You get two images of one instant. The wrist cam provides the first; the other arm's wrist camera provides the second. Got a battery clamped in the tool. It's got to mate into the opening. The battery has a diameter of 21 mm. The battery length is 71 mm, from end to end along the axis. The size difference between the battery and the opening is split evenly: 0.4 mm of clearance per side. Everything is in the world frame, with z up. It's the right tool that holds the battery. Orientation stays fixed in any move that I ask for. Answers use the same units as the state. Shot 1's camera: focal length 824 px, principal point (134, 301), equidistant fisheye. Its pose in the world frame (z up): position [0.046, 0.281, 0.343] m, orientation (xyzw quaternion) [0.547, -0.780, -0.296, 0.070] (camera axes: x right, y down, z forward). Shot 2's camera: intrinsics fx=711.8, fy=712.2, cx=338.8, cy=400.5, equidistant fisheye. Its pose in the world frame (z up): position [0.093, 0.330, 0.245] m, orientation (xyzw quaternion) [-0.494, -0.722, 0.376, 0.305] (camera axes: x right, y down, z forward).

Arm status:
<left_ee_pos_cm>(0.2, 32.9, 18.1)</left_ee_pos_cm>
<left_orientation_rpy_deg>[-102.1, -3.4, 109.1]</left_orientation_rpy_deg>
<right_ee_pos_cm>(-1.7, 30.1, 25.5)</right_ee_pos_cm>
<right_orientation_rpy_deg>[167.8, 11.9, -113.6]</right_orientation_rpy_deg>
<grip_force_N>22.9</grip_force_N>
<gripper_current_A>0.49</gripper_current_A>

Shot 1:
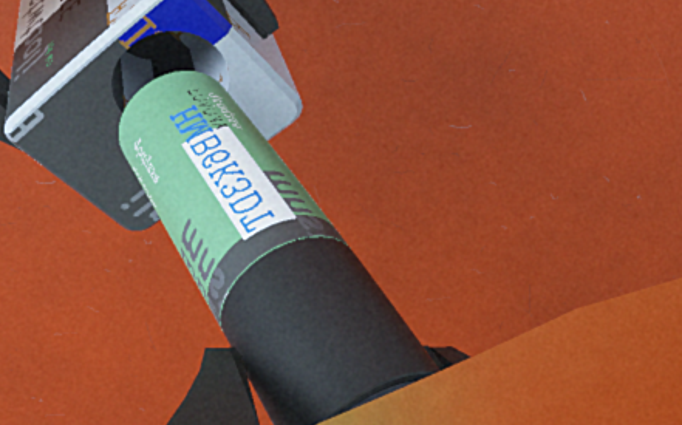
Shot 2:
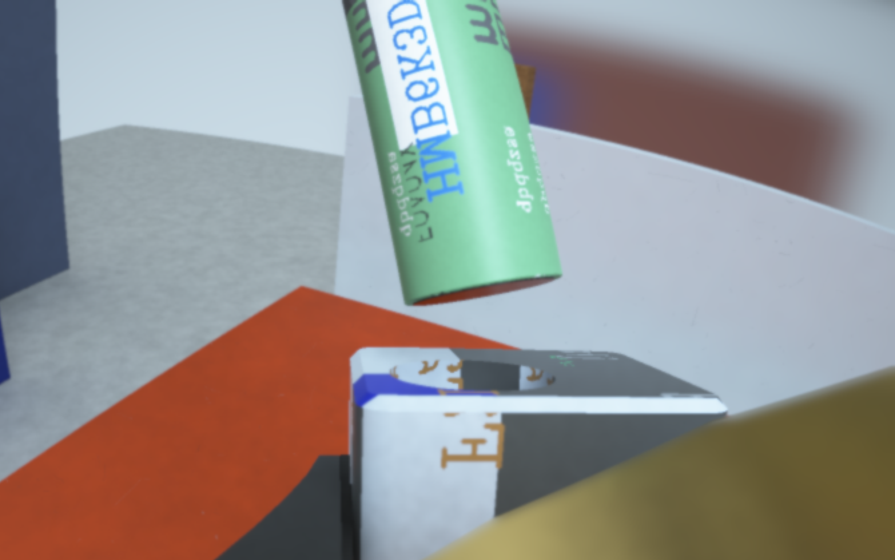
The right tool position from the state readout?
(-1.7, 30.1, 25.5)
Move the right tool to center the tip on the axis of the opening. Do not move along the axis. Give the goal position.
(-1.5, 30.0, 25.5)
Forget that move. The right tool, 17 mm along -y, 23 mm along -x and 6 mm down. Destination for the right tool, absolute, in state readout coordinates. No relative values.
(-4.0, 28.4, 24.9)
